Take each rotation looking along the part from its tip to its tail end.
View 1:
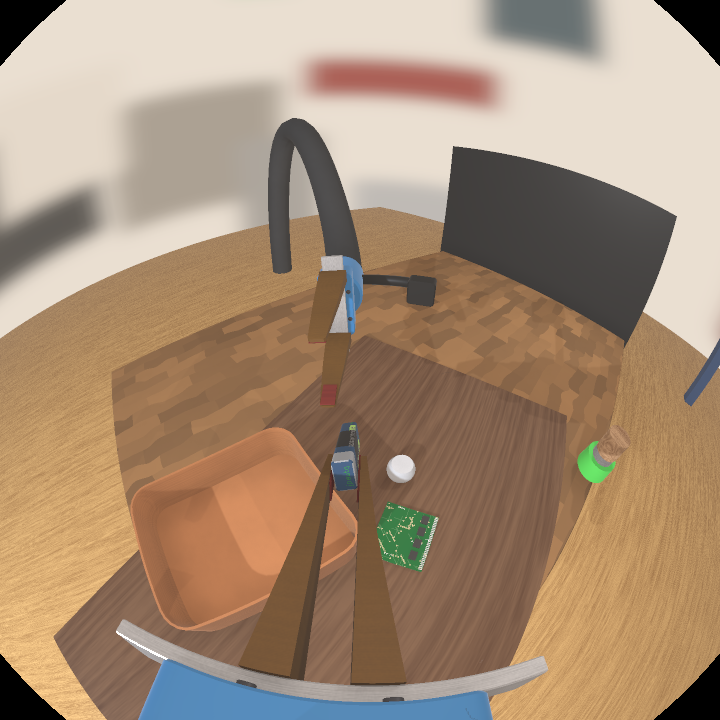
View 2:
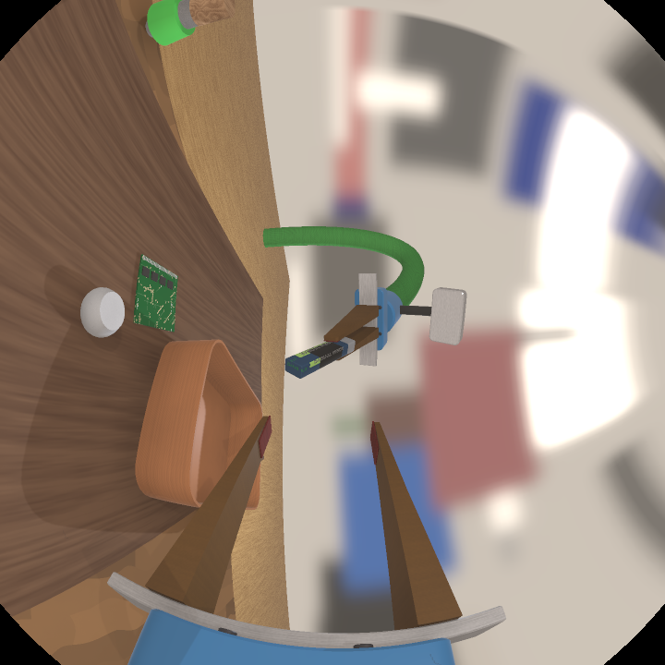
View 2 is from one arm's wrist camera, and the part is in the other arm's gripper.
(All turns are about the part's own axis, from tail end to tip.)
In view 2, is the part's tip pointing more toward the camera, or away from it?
toward
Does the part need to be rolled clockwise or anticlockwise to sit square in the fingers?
anticlockwise
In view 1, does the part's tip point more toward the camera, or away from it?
away
